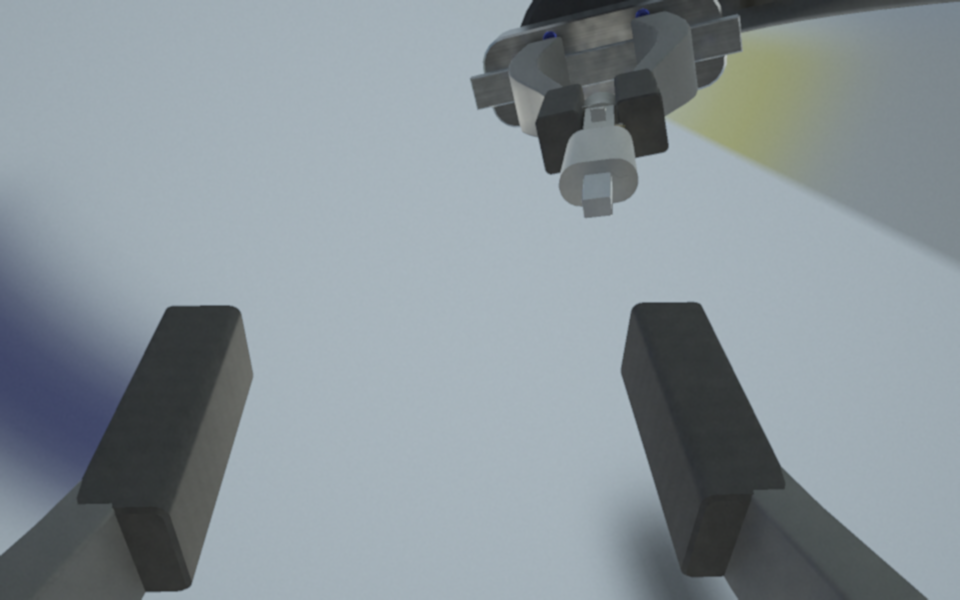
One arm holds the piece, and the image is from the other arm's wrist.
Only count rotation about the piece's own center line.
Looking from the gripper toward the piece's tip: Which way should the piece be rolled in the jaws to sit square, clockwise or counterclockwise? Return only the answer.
clockwise
